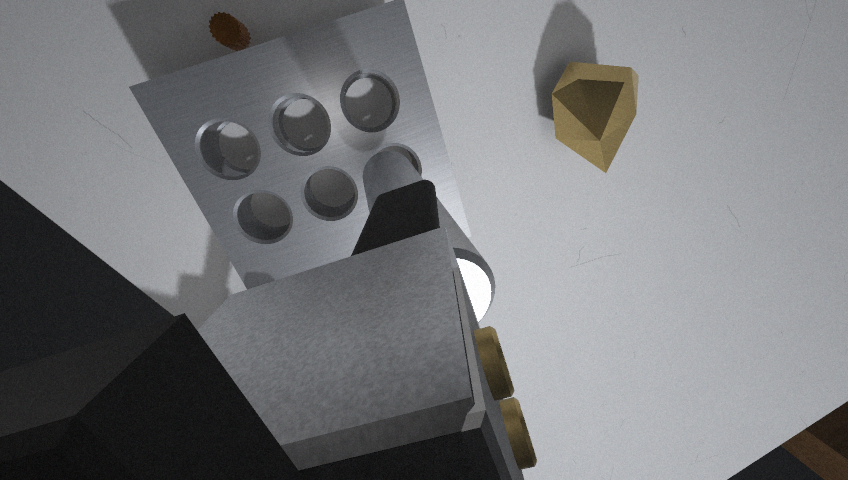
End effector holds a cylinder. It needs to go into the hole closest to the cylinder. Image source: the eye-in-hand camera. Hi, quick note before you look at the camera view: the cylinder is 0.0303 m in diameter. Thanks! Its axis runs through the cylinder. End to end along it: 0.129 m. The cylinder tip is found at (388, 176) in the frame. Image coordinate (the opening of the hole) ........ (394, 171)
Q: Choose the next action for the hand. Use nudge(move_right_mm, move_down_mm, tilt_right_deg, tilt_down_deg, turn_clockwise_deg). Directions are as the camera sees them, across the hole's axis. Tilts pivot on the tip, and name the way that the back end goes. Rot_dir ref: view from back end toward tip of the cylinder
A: nudge(6.4, 1.6, -2, -6, 0)
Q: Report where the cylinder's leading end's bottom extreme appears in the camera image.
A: (388, 197)
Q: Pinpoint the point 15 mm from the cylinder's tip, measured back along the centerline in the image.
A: (391, 183)
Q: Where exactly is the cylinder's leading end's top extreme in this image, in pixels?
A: (387, 153)
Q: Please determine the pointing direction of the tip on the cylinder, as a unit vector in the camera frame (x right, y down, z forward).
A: [-0.21, -0.42, 0.88]
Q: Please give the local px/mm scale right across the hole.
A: 1.5
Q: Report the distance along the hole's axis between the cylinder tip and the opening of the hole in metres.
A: Can't tell exactly when looking along the axis: probably 0.009 to 0.034 m. A side view would settle it.
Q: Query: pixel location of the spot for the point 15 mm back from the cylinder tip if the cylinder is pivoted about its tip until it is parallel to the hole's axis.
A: (390, 180)
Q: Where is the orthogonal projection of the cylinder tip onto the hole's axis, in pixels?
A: (399, 178)
